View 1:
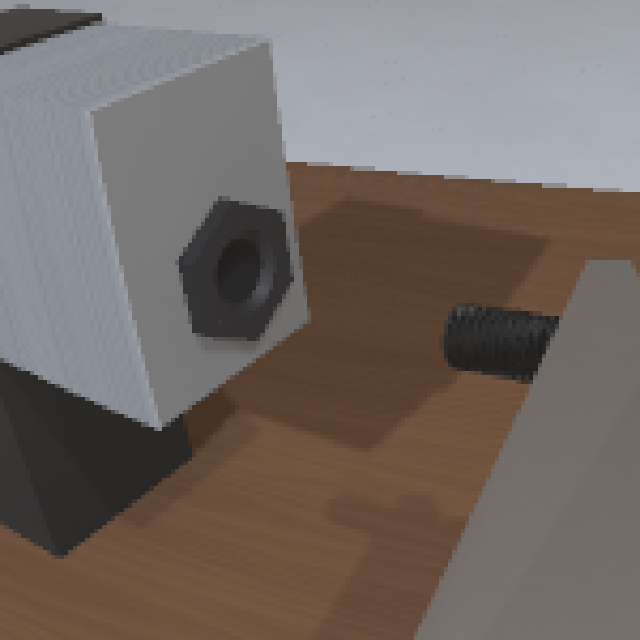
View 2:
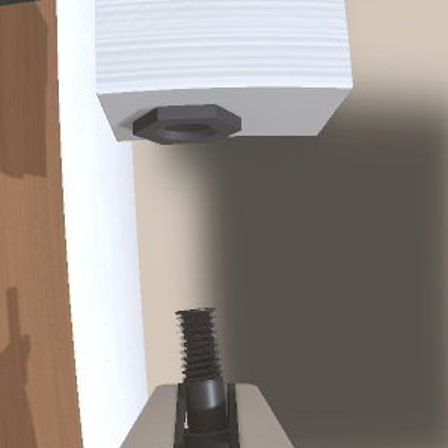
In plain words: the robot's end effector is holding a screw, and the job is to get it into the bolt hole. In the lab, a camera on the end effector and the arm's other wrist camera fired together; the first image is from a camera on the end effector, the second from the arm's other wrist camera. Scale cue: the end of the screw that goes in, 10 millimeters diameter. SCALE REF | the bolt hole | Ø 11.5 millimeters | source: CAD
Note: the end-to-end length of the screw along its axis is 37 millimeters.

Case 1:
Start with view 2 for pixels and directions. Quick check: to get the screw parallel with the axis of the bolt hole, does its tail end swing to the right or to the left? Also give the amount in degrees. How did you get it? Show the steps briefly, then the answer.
Tip at [195, 309]
30 mm back along its center line: [209, 435]
If it were straight, that would be at [201, 436]
The difference has a component of 8.0 px to the right
At about 4.21 px/mm, that's 8.0 / 4.21 = 1.9 mm
Its tail end leans asin(1.9 / 30) = 4° that way, so its tip points to the left
Answer: Left, 4°
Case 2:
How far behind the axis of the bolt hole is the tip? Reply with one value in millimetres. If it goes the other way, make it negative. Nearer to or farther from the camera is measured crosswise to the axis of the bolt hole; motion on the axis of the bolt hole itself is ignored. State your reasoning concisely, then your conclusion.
View 2: tip at [195, 309], bolt hole at [187, 132]
View 1: tip at [459, 335], bolt hole at [245, 272]
Let g be the gap along the axis, d the offset away from view 2's camera, and s the offset to the right in view 2
s ≈ 0.1 mm
In view 2 it looks 41.0 mm out along the axis: 0.96 g + 0.27 d = 41.0
In view 1 it looks 1.4 mm across the axis (down is positive): -0.57 d - 0.82 s = 1.4
Solving: g = 43.4 mm, d = -2.6 mm
Answer: -2.6
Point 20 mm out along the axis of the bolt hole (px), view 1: [340, 297]
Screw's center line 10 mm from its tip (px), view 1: [520, 346]
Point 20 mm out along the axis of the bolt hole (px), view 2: [190, 212]
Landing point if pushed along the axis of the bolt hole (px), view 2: [187, 129]
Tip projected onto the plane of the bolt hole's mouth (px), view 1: [236, 278]
